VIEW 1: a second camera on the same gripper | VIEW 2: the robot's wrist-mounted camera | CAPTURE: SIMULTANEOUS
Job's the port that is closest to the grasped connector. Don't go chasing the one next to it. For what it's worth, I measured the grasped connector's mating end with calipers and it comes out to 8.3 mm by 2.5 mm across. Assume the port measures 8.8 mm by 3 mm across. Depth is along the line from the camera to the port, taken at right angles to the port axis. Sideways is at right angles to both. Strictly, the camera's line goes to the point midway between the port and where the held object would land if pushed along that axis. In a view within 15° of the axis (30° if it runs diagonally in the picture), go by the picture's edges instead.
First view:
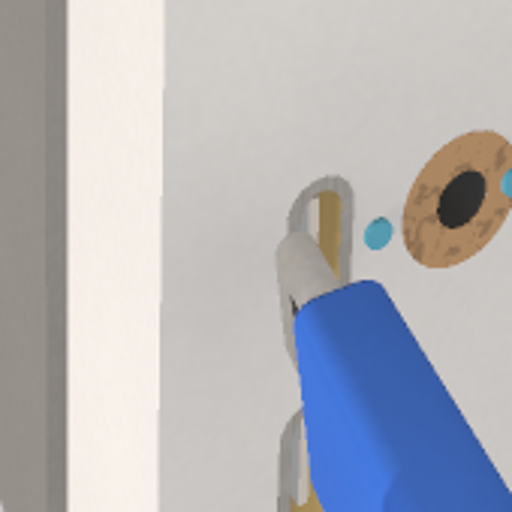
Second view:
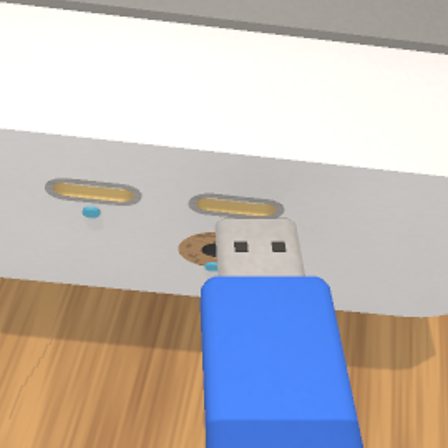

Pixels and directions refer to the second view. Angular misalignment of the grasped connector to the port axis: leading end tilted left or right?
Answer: Left
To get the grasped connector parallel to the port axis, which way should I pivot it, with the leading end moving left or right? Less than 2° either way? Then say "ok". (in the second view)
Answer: Right
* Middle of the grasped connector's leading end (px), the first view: (298, 291)
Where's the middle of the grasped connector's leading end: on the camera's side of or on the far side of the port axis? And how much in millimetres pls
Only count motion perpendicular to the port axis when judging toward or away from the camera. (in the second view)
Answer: 3 mm to the camera's side
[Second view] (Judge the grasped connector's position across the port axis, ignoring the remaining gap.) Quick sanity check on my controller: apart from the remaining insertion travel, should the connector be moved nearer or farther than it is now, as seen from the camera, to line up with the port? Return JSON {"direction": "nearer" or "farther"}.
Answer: {"direction": "farther"}
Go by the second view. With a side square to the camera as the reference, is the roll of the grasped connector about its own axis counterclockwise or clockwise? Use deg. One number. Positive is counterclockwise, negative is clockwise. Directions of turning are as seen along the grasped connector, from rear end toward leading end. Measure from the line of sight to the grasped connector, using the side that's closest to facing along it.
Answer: -8
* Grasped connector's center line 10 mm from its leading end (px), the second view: (267, 323)
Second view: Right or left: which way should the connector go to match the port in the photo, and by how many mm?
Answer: Left, 2 mm
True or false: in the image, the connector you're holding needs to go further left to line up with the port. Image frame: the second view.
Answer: True
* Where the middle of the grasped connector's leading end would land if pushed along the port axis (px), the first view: (271, 255)
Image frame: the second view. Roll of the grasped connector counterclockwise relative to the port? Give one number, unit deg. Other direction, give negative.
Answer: +7
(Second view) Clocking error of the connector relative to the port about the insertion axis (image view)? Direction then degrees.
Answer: CCW 7 deg
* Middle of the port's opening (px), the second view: (236, 206)
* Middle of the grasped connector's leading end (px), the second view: (255, 224)
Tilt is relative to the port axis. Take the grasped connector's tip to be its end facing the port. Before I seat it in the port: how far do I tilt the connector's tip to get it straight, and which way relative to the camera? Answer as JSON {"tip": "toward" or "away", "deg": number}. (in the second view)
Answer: {"tip": "toward", "deg": 9}
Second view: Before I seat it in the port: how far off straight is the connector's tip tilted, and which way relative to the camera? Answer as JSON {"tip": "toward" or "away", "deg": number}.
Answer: {"tip": "away", "deg": 9}
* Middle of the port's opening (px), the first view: (319, 254)
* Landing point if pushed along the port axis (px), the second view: (253, 192)
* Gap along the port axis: 3 mm
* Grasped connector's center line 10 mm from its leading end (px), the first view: (366, 422)
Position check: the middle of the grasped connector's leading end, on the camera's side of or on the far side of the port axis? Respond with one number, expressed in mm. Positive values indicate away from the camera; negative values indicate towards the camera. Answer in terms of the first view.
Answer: -3
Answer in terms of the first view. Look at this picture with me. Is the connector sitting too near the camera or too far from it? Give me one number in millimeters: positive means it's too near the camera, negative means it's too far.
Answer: +3 mm
